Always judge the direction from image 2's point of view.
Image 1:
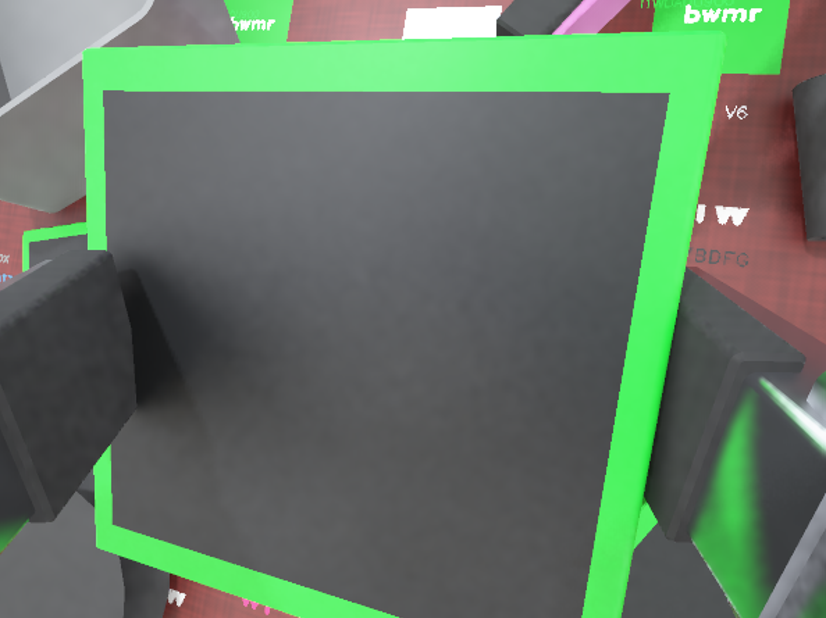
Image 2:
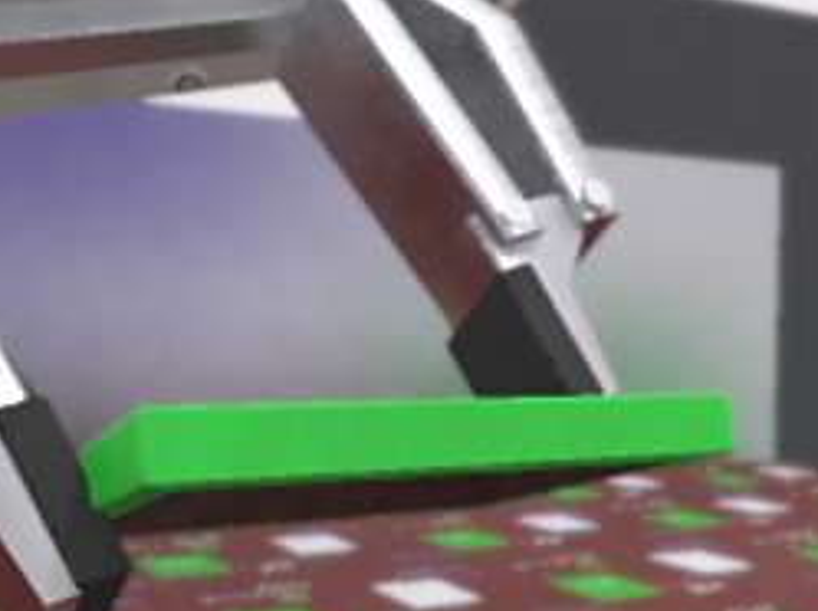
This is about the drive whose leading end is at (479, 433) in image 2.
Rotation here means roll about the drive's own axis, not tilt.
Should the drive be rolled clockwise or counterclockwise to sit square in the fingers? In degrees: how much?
counterclockwise, 16°
